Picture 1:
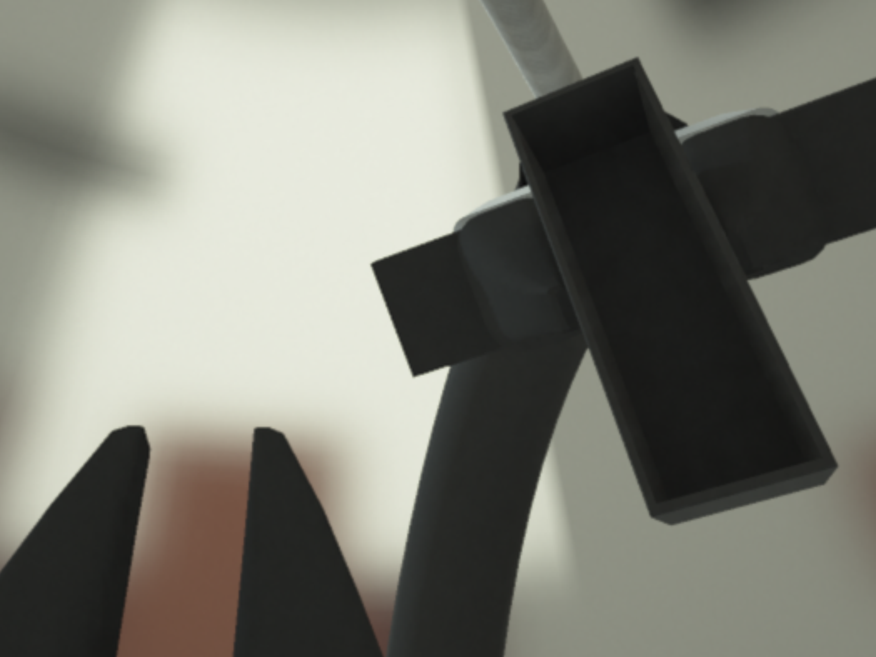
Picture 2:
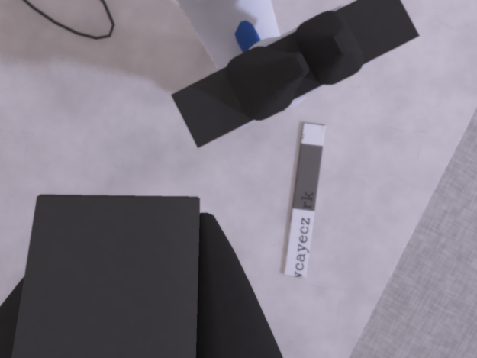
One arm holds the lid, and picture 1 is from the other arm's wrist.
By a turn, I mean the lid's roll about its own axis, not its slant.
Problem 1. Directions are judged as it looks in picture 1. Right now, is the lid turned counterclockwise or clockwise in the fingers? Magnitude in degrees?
0.8° counterclockwise
